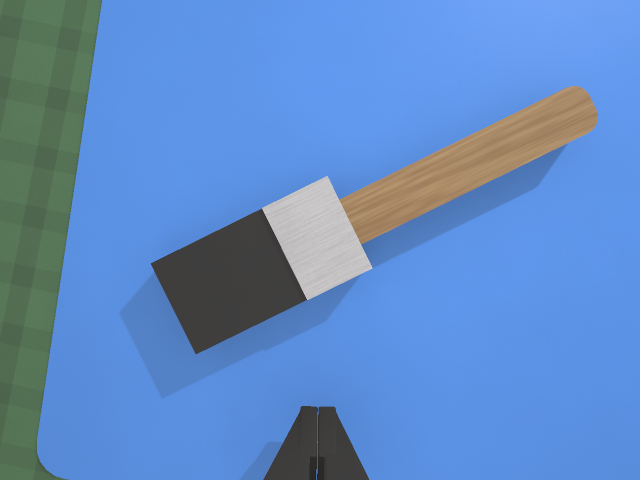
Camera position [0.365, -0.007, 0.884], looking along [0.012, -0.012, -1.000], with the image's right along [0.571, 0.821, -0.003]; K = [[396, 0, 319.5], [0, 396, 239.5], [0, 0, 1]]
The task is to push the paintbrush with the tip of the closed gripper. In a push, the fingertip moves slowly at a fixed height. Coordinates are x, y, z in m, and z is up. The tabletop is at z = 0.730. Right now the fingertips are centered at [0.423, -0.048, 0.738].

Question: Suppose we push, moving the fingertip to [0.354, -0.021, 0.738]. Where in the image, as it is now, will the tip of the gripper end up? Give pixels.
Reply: [273, 230]

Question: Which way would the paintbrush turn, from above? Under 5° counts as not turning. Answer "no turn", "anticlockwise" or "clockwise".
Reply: clockwise
